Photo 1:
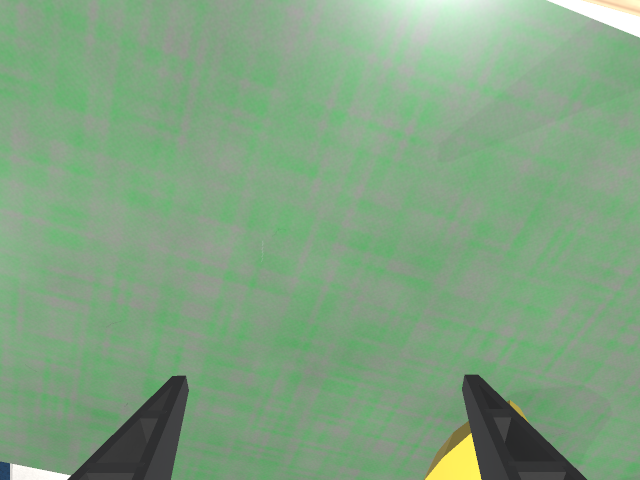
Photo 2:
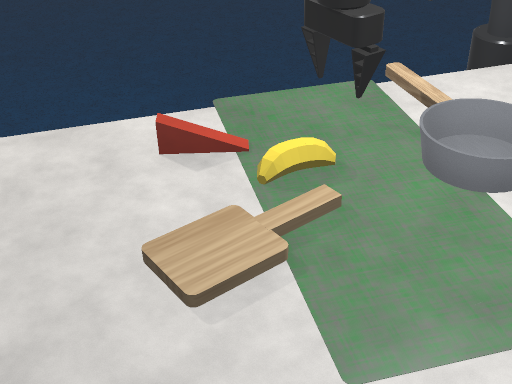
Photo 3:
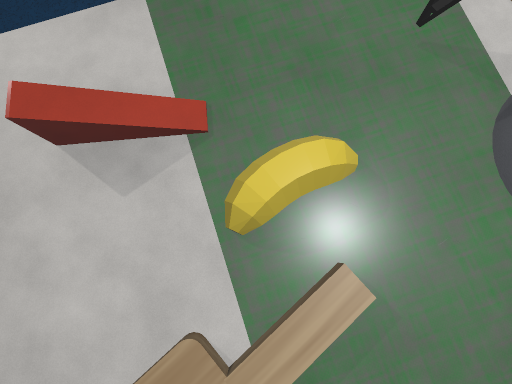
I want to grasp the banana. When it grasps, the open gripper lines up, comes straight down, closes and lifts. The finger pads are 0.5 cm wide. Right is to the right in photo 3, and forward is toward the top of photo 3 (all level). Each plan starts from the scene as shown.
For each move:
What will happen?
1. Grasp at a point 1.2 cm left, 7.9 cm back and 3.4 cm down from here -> The fingers miss it, and close on air.
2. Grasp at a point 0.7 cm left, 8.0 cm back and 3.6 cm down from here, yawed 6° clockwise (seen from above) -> The fingers miss it, and close on air.
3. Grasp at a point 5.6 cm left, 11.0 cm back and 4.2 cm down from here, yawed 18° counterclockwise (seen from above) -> It's held firmly, and lifts cleanly.
